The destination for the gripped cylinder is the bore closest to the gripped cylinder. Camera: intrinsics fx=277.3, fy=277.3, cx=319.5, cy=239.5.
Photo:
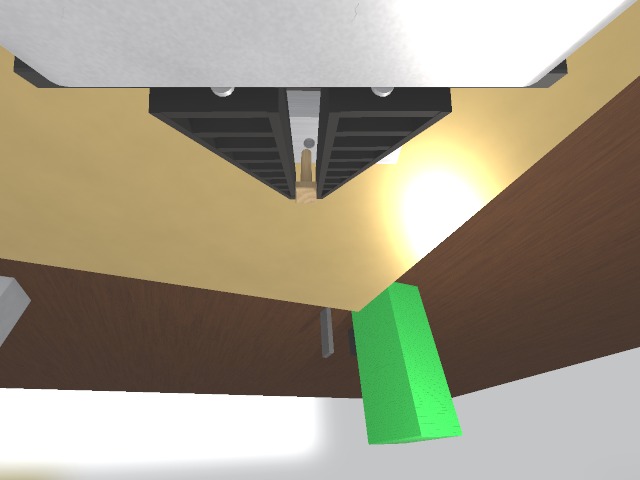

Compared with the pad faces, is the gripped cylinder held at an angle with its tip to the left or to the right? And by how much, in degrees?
Right, 1 degree
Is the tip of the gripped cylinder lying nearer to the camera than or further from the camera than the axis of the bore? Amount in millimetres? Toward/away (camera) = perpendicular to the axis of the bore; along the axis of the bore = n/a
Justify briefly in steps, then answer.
Tip at (306, 152), bore at (309, 143)
Gap along the axis ≈ 13.4 mm
Pushed straight in, it lands at (306, 141)
Its miss has a component of 2.2 px nearer to the camera
Scale that way ≈ 1.34 px/mm
Offset = 2.2 / 1.34 = 1.6 mm
Answer: Nearer, 1.6 mm
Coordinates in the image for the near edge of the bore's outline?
(308, 138)
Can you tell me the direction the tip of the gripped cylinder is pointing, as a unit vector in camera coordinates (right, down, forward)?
[-0.03, -0.77, 0.63]
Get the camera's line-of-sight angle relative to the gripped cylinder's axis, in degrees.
33 degrees
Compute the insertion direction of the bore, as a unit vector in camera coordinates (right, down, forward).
[-0.05, -0.77, 0.63]
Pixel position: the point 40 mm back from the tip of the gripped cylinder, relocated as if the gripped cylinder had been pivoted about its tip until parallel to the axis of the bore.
(307, 194)
